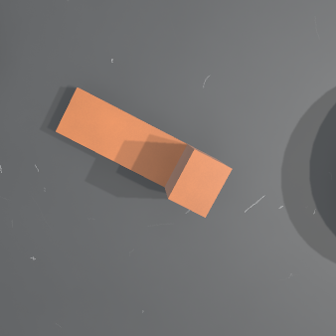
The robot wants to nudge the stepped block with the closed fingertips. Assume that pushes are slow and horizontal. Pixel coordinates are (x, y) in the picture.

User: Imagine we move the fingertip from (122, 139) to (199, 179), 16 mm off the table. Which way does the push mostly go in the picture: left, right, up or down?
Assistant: right

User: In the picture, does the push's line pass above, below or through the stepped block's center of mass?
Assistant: Through it

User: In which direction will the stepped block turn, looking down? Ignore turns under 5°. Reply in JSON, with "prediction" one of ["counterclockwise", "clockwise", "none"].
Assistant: {"prediction": "none"}
